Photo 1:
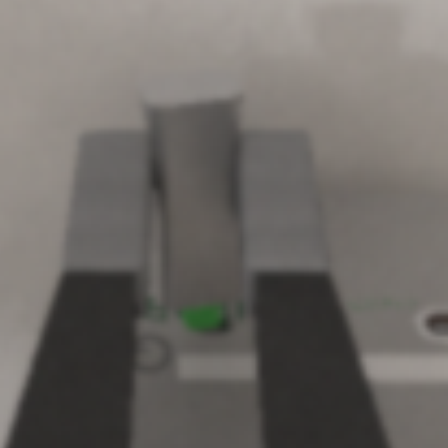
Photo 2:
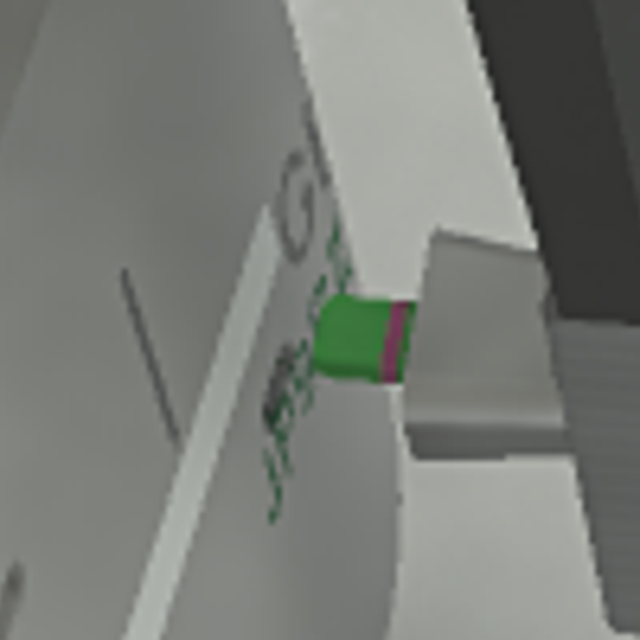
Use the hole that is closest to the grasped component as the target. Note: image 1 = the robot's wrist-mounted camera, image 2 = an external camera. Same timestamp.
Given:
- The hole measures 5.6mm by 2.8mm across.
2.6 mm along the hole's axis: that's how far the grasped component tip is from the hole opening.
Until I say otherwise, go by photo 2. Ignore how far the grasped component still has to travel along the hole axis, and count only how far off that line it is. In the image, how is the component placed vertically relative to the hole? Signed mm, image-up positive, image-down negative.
+3.1 mm
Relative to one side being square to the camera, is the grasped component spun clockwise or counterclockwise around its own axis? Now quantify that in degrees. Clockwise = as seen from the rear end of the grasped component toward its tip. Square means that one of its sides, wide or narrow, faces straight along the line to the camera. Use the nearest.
Can't tell exactly from this view: probably between 39.0 deg clockwise and 4.0 deg clockwise. A closer look or another angle would help.
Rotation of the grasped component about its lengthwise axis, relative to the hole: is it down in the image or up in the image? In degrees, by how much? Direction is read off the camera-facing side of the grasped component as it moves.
Unclear from this view: probably between 2.0 deg up and 34.0 deg down. I'd look again from closer, or from another side.
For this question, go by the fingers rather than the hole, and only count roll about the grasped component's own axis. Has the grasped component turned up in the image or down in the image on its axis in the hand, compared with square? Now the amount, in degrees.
Unclear from this view: somewhere between 20.0 deg up and 15.0 deg down. A closer look or another angle would help.
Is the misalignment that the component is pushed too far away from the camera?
No
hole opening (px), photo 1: [212, 324]
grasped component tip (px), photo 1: [201, 324]
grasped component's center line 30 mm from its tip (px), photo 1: [192, 128]
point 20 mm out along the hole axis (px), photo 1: [212, 205]
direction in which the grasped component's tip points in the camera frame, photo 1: [0.05, 0.92, 0.39]
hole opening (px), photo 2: [278, 385]
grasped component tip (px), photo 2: [319, 335]
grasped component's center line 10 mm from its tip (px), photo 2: [492, 351]
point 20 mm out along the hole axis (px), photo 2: [618, 414]
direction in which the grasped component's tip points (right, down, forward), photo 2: [-1.00, -0.09, 0.03]
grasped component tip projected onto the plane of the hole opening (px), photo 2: [275, 331]
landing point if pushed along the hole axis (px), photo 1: [201, 339]
